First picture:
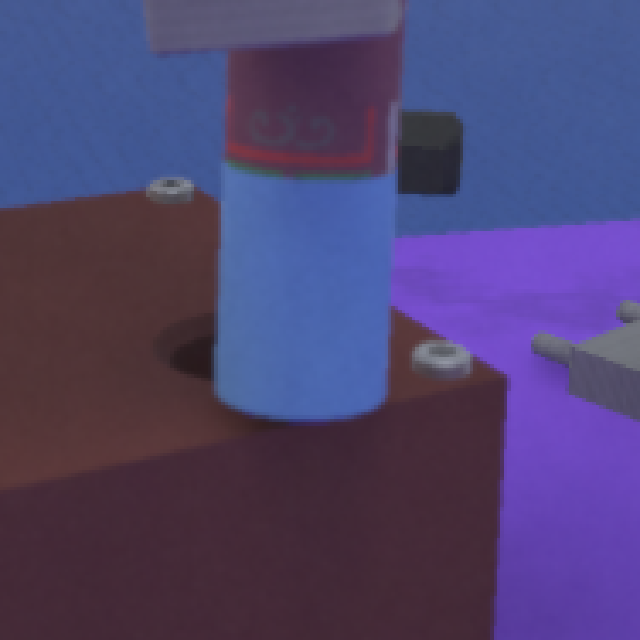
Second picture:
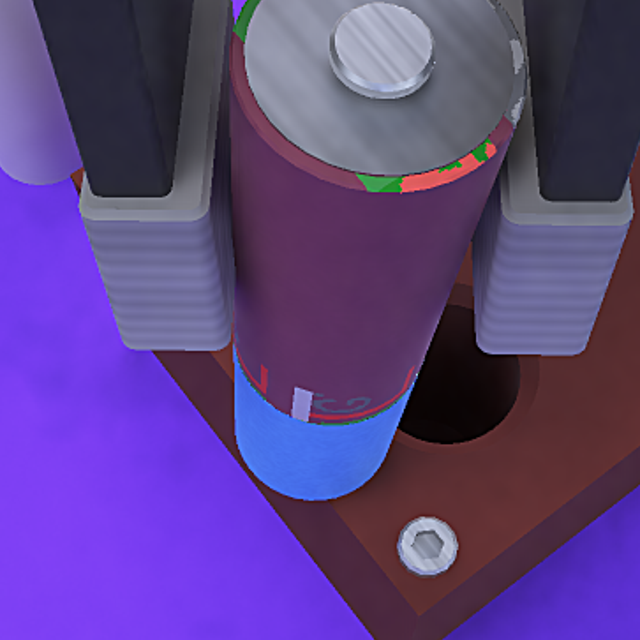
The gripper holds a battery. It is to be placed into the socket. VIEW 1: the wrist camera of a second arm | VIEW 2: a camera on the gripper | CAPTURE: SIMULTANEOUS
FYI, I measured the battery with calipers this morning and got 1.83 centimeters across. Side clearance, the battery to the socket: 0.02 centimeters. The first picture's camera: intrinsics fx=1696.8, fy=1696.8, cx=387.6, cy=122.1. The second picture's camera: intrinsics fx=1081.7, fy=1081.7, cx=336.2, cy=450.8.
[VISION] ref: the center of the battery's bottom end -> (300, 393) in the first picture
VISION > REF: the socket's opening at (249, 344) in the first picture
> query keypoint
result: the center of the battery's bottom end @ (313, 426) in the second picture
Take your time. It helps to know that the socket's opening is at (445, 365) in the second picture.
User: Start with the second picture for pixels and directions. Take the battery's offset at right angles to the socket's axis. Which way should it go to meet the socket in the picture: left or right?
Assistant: Right
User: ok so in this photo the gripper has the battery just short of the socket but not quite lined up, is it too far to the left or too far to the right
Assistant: too far to the left
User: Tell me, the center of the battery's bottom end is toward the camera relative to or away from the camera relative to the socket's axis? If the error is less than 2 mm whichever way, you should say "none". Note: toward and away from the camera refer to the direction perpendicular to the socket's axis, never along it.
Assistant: toward
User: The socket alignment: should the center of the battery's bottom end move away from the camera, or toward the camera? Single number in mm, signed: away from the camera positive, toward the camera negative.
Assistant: 10
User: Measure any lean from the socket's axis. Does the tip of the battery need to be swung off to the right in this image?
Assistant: Yes.
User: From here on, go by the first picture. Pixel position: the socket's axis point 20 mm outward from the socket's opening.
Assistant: (252, 181)
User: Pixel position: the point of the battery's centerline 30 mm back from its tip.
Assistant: (312, 118)
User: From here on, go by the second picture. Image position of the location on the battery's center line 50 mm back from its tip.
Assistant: (355, 193)
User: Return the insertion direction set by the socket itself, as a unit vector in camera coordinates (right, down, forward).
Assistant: [0.01, 0.33, 0.94]
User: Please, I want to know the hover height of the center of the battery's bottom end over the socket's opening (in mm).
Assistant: 1 mm
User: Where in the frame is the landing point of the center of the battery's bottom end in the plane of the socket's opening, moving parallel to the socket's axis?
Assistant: (313, 430)
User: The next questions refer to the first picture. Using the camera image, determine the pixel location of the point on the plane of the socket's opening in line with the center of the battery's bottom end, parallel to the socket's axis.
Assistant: (300, 405)
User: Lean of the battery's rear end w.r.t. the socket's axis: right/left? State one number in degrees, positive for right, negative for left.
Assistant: 1
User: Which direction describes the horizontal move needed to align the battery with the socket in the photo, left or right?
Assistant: Left
